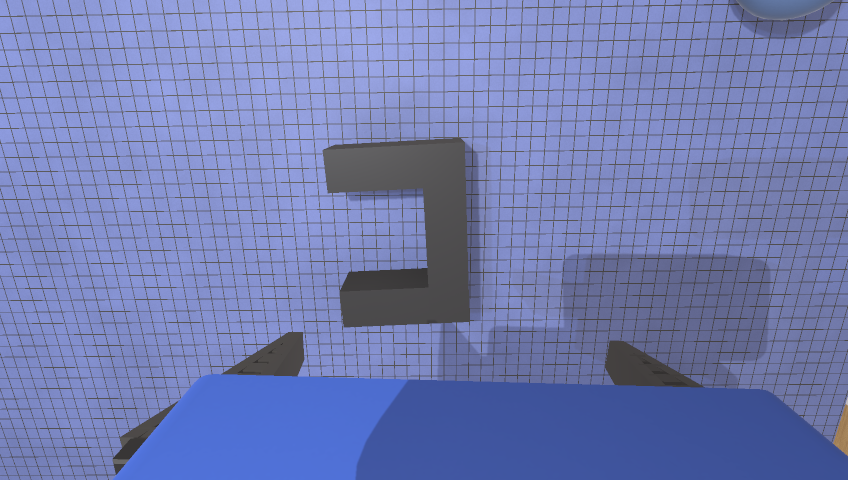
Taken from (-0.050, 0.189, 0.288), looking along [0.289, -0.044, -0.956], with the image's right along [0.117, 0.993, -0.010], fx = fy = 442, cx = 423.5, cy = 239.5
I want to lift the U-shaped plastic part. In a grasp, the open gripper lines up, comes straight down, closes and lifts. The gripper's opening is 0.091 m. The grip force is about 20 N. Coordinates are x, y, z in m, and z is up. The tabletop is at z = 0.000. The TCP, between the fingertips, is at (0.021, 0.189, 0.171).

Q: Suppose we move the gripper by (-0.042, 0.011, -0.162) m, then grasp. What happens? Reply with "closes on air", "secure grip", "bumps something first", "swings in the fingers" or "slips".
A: bumps something first

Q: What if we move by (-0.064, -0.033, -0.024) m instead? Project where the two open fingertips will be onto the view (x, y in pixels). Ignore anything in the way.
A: (179, 134) and (471, 142)

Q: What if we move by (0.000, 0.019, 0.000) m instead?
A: (365, 339) and (671, 348)
